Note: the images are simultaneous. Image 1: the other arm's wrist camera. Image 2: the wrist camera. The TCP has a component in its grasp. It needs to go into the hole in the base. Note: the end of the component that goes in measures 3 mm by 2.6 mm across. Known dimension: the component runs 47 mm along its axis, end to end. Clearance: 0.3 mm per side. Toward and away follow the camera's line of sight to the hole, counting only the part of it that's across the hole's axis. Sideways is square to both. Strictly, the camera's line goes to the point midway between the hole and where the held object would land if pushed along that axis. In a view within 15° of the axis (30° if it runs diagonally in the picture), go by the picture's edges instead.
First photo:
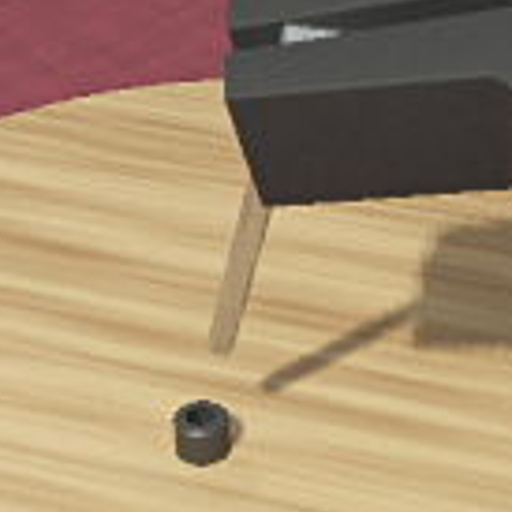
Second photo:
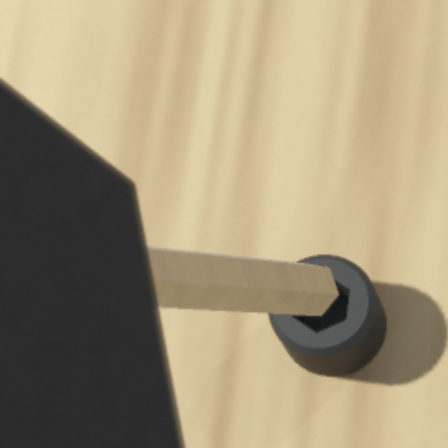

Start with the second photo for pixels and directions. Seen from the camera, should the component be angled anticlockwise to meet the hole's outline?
No
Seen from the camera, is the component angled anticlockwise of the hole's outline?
Yes
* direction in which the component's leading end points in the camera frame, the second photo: [0.60, 0.05, 0.80]
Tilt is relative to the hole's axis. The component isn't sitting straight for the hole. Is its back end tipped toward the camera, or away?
Toward
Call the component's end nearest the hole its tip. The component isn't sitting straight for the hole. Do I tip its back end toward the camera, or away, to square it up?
Away
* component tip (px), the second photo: (313, 289)
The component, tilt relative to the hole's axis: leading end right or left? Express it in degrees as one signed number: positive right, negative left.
19.5
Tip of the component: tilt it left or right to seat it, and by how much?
Left by 19.5°
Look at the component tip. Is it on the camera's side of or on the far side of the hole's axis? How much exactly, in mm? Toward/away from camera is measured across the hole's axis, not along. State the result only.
3 mm to the camera's side
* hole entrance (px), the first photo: (201, 415)
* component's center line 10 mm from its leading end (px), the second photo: (232, 283)
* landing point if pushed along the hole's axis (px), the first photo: (223, 412)
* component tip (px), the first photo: (219, 346)
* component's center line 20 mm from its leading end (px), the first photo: (251, 229)
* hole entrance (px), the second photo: (320, 302)
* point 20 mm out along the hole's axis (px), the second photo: (250, 175)
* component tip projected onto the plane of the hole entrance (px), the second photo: (341, 339)
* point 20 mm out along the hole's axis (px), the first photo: (190, 265)
